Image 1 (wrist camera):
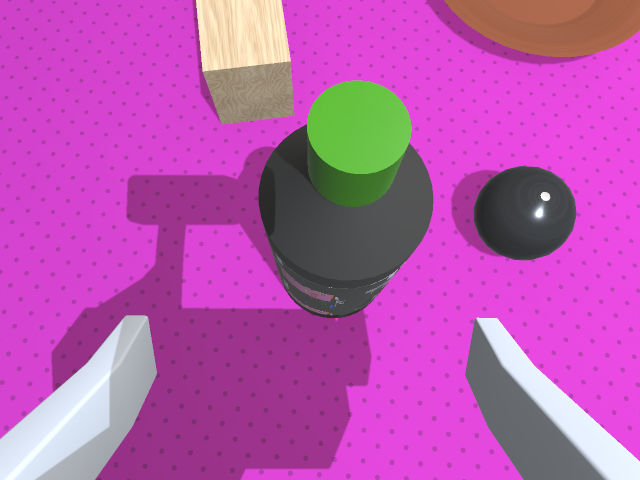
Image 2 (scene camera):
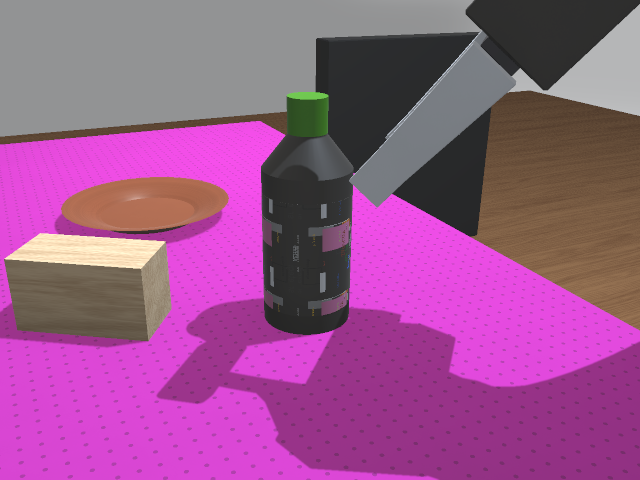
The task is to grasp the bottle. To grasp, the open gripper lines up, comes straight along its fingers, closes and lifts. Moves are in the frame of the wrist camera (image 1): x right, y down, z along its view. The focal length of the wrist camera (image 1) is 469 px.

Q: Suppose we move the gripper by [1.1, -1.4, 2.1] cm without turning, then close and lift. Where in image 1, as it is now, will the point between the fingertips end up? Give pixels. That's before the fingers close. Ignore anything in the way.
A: [342, 296]

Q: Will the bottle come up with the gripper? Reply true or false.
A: false

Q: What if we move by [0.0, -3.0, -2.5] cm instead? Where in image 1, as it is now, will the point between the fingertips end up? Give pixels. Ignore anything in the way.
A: [310, 256]

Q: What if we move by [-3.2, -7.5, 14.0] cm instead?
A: [263, 173]

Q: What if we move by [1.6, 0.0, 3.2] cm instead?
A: [355, 328]

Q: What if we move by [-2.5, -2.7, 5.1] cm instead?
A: [254, 256]
